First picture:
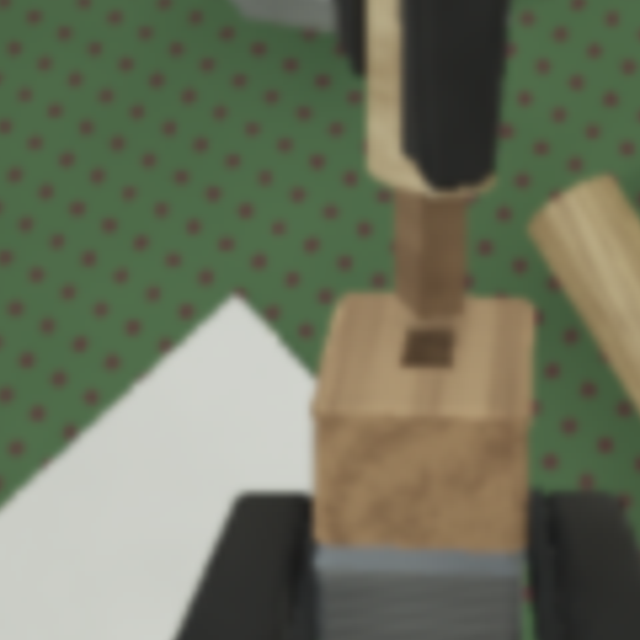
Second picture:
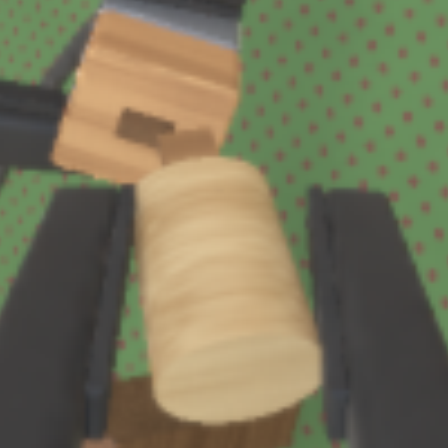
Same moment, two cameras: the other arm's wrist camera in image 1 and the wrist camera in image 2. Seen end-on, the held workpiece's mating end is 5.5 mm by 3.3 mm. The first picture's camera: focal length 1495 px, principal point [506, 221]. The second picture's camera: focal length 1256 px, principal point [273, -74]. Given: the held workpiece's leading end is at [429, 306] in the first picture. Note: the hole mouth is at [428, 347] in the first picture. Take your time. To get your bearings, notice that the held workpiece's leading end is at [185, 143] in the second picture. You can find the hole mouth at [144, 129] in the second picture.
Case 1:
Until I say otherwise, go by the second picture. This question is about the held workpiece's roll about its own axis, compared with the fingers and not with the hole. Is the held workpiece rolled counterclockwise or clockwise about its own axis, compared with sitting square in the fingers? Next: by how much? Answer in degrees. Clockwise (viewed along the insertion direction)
5.1 degrees counterclockwise
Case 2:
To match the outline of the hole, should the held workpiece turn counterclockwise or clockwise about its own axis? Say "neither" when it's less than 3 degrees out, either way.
clockwise
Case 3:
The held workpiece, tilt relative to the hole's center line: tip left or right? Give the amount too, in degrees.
9.4 degrees left
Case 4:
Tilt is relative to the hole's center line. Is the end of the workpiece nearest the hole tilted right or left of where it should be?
left
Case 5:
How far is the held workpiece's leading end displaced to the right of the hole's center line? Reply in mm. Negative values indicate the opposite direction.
4.3
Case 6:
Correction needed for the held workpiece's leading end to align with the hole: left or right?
left
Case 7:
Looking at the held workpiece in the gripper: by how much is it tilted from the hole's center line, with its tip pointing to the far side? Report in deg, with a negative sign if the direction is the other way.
-1.6
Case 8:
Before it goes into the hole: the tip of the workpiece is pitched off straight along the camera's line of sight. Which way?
Toward the lens
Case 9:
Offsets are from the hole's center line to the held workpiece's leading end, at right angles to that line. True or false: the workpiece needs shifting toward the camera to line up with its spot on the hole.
True
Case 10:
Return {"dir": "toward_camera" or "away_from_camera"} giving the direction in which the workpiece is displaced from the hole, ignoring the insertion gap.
{"dir": "away_from_camera"}
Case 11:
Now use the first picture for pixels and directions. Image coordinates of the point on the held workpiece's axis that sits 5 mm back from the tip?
[429, 237]
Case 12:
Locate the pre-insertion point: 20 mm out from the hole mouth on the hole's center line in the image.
[429, 66]
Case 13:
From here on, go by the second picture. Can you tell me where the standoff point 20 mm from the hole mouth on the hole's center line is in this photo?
[128, 234]
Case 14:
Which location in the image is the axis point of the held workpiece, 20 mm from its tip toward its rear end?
[213, 258]
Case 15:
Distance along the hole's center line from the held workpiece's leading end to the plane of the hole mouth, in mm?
0.9 mm
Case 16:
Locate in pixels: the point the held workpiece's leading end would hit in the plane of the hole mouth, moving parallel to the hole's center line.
[185, 139]
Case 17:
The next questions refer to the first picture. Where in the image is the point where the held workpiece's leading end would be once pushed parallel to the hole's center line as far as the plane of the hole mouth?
[429, 317]
